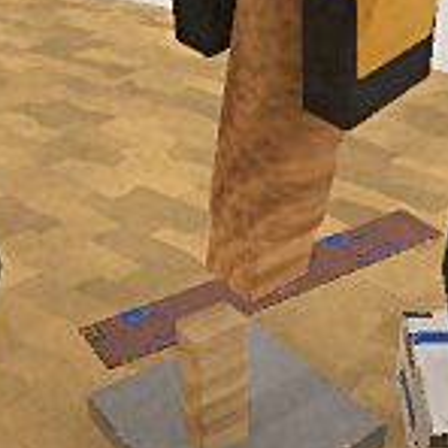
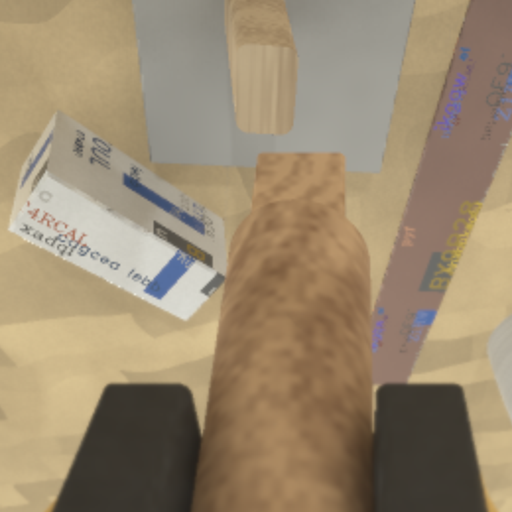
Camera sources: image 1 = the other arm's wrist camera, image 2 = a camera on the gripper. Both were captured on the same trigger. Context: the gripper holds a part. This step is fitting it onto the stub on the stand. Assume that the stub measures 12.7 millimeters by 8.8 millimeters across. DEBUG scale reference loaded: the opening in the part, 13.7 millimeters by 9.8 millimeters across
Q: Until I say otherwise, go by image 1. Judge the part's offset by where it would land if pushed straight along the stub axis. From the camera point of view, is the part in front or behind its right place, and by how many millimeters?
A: Behind, 15.0 mm

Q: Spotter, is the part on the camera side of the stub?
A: No

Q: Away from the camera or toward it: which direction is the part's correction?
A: Toward the camera.

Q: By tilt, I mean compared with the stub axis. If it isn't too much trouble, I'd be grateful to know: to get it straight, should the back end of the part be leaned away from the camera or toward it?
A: Away

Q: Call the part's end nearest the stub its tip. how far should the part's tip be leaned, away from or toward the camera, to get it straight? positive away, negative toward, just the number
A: -4.8°

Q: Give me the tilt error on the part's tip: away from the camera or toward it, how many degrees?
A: Away from the camera, 4.8°

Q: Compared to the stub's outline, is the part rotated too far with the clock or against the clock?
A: against

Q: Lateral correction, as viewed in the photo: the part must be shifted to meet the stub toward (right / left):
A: Left

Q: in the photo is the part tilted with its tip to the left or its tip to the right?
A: left

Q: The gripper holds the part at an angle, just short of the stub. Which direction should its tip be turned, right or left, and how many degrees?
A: Right, 8.7 degrees

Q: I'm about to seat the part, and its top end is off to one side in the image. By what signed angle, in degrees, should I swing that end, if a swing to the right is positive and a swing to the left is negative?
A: -8.7°
